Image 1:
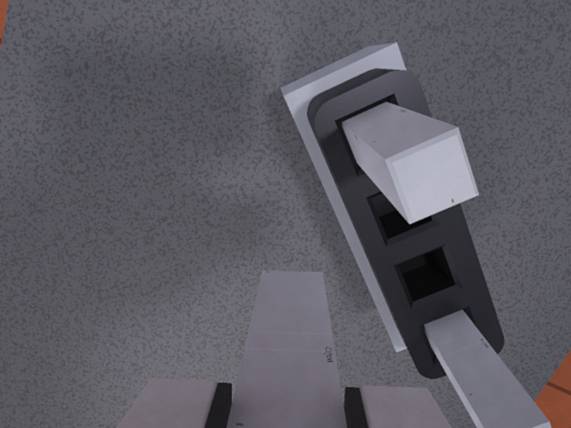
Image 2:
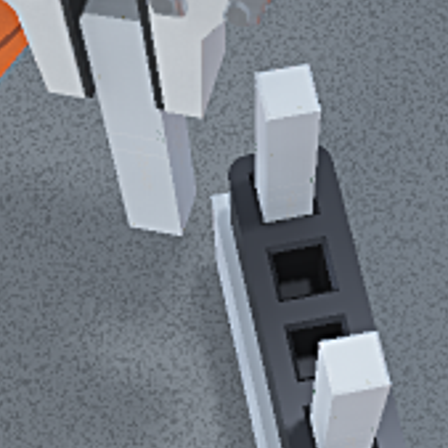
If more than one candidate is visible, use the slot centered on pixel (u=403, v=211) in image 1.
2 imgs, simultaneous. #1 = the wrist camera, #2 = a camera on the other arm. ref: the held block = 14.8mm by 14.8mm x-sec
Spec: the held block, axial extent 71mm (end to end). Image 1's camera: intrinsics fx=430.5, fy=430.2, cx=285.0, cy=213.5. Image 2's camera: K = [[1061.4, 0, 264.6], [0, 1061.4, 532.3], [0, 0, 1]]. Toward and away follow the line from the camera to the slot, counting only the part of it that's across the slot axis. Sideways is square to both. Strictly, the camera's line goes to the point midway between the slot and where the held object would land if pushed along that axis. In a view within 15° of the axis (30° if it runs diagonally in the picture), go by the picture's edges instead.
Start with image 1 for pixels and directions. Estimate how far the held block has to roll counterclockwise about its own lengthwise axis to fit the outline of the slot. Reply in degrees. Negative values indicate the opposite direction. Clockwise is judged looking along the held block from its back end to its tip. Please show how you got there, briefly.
Across its tip, its midline runs from [266, 296] to [317, 298]
Matched to the slot, that would run from [268, 307] to [315, 288]
So it's rolled about 26° clockwise
Final answer: 26

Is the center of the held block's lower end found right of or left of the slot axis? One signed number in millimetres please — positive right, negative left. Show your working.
Tip at [291, 297], slot at [403, 211]
Gap along the axis ≈ 35.5 mm
Pushed straight in, it lands at [286, 241]
Its miss has a component of 119.5 px left
Scale that way ≈ 3.09 px/mm
Offset = 119.5 / 3.09 = 38.7 mm
Final answer: -38.7

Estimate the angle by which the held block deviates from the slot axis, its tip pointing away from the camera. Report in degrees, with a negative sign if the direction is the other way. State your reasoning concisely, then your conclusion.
Tip at [291, 297]
30 mm back along its center line: [289, 366]
If it were straight, that would be at [299, 381]
The difference has a component of 17.5 px closer to the camera
At about 4.56 px/mm, that's 17.5 / 4.56 = 3.8 mm
Its back end leans asin(3.8 / 30) = 7° that way, so its tip points farther from the camera
Final answer: 7

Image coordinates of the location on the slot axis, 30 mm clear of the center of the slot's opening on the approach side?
[438, 249]

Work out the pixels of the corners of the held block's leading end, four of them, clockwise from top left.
[266, 272], [318, 274], [316, 322], [265, 320]

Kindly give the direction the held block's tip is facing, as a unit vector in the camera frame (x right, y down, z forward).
[0.03, -0.23, 0.97]

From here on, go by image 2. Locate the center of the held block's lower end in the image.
[163, 211]

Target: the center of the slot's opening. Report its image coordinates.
[302, 268]

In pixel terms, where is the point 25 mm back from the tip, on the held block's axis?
[151, 147]

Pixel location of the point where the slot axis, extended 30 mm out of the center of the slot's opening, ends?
[306, 216]

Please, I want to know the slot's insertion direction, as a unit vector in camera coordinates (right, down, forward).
[0.00, 0.24, 0.97]

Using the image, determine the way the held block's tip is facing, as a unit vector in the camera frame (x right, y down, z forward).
[0.04, 0.36, 0.93]

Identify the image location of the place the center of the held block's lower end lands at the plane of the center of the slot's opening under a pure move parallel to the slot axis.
[174, 273]
